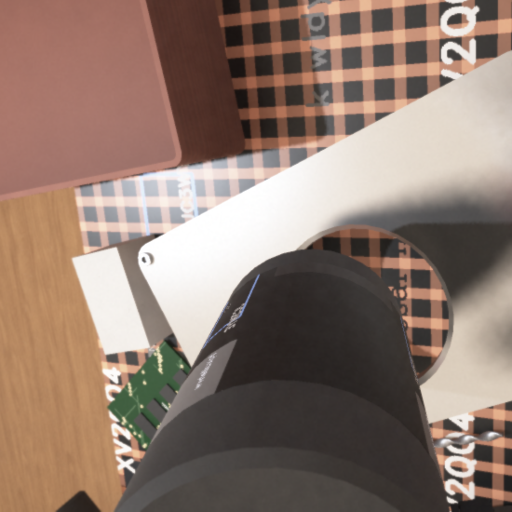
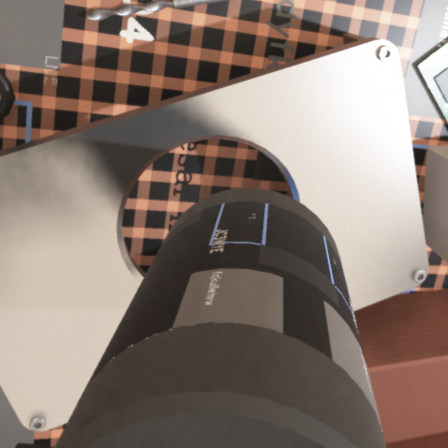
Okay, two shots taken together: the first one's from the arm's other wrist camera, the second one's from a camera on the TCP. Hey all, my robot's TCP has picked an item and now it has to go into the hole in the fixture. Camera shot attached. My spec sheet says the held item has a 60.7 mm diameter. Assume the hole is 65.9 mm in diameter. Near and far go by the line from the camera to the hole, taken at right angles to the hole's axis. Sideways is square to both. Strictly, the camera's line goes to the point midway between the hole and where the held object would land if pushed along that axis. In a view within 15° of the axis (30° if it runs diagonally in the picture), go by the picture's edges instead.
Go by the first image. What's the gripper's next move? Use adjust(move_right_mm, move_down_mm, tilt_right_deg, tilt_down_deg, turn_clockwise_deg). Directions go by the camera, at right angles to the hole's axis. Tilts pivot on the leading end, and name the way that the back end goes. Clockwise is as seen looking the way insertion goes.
adjust(7.5, 3.0, -18, -1, 0)
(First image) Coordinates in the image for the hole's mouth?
[360, 314]
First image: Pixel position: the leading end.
[313, 334]
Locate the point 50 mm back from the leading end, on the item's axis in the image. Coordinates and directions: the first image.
[302, 417]
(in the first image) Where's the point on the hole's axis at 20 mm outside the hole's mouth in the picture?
[343, 334]
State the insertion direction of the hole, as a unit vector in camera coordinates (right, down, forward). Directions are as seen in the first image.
[0.34, -0.23, 0.91]
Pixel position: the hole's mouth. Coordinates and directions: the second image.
[212, 225]
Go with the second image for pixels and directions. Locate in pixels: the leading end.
[249, 273]
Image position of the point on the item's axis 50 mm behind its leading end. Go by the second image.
[239, 358]
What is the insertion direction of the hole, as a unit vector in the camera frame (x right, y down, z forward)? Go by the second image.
[-0.27, -0.34, 0.90]
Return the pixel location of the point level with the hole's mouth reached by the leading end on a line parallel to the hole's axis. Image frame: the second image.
[230, 234]
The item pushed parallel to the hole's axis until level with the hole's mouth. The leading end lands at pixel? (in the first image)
[341, 304]
